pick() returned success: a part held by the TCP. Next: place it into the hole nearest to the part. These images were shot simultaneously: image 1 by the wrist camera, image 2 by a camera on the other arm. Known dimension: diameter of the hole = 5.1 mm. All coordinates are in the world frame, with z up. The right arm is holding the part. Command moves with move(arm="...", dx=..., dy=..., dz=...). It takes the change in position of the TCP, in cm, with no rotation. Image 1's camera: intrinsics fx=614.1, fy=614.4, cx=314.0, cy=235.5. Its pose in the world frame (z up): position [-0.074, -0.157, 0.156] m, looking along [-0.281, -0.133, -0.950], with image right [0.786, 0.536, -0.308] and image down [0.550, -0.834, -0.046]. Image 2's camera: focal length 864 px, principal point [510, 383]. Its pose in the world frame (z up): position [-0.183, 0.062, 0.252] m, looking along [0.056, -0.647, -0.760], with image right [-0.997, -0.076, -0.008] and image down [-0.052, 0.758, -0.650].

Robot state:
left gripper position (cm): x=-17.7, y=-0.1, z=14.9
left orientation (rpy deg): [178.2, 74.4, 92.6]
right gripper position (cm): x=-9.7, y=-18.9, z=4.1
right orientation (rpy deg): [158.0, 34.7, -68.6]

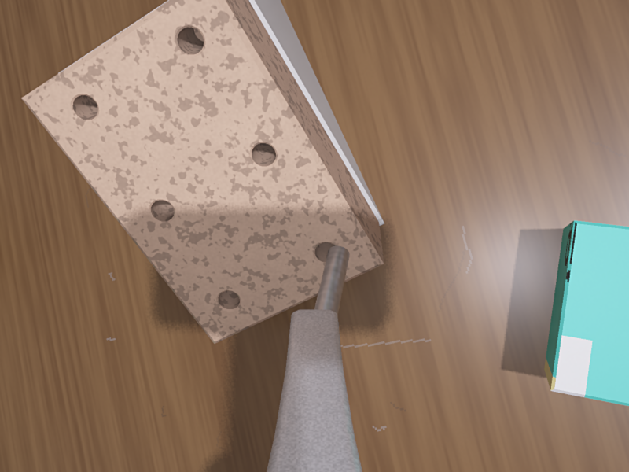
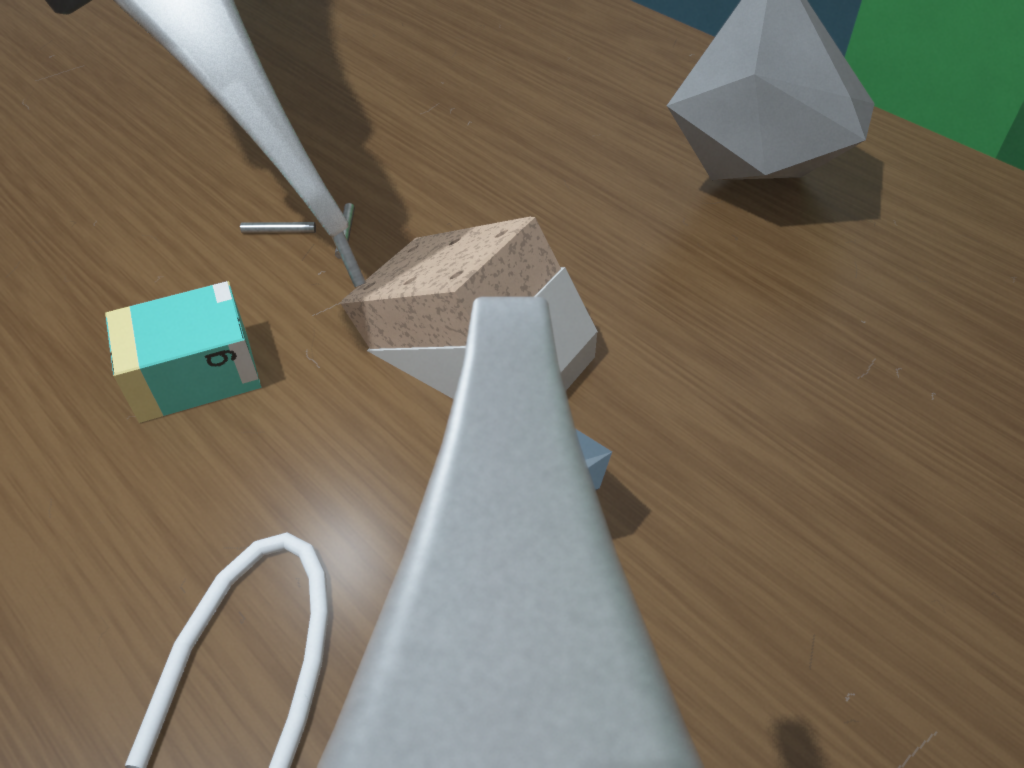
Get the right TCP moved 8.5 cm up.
move(arm="right", dx=0.0, dy=0.0, dz=8.5)
